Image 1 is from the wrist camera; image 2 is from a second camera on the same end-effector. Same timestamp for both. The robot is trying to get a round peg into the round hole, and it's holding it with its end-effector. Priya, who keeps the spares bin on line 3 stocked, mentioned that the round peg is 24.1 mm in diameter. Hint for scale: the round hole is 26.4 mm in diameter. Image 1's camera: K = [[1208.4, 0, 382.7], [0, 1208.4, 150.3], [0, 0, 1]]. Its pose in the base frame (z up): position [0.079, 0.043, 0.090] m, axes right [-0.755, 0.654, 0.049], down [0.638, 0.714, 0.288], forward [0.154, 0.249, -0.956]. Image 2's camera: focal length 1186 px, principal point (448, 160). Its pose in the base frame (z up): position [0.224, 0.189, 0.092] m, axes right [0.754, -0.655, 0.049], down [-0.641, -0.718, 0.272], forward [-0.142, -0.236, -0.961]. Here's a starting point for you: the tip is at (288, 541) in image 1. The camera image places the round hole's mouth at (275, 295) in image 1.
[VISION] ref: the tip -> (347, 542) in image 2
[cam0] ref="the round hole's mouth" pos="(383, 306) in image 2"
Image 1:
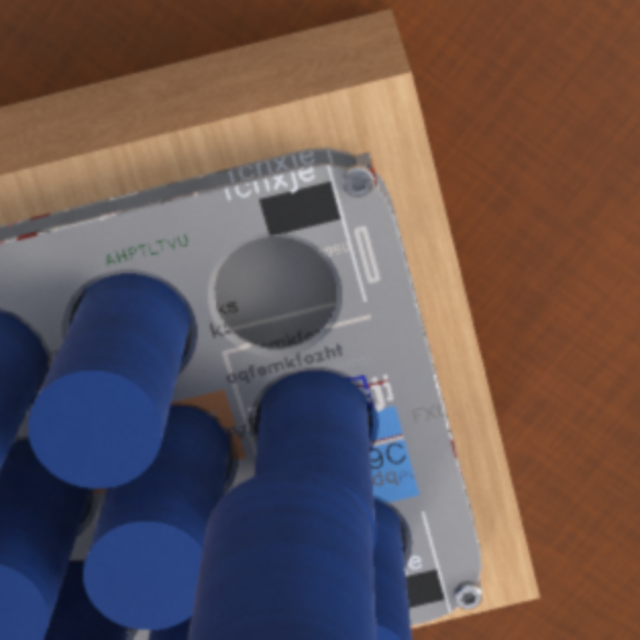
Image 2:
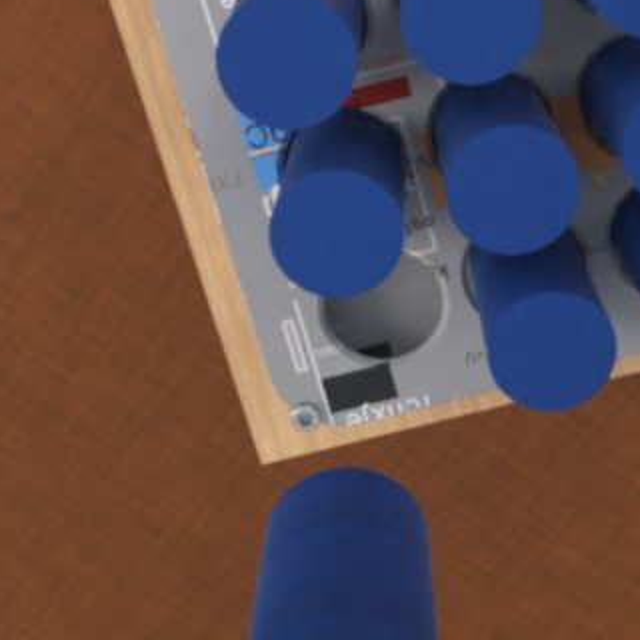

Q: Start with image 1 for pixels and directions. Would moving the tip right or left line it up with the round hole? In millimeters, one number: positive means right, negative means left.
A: -5.1
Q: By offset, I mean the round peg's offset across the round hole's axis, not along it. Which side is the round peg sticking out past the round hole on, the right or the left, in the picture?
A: right
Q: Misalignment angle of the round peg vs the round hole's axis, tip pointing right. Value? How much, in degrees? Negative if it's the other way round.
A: 0.6
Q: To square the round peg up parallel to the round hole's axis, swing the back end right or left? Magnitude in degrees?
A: 0.6° right
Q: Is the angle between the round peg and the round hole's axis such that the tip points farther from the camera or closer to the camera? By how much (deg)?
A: 3.0° closer
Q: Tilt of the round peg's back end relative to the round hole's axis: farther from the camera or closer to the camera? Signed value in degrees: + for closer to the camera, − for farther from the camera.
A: -3.0
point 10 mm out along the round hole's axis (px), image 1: (273, 315)
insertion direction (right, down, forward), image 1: [-0.05, -0.29, 0.96]
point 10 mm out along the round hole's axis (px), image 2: (383, 325)
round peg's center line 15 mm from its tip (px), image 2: (344, 602)
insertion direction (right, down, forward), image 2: [-0.05, -0.27, 0.96]
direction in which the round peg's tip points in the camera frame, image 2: [-0.06, -0.22, 0.97]
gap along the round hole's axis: 88.3 mm
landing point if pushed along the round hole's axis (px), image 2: (360, 307)
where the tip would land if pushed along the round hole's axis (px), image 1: (299, 295)
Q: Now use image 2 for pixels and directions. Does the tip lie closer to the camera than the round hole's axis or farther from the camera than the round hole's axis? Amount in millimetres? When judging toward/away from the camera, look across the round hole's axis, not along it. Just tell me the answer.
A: 0.3 mm farther
